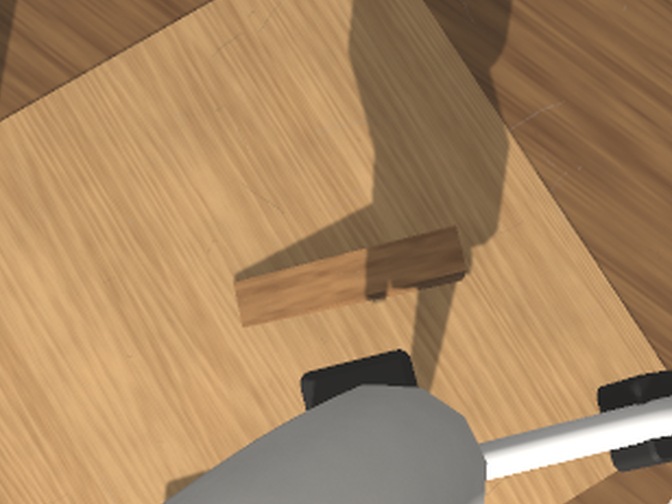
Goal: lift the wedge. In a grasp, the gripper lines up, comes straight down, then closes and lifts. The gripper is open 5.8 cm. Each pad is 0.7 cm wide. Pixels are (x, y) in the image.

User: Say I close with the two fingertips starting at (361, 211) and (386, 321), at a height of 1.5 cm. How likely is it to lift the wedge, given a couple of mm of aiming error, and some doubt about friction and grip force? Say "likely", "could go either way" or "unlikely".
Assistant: could go either way
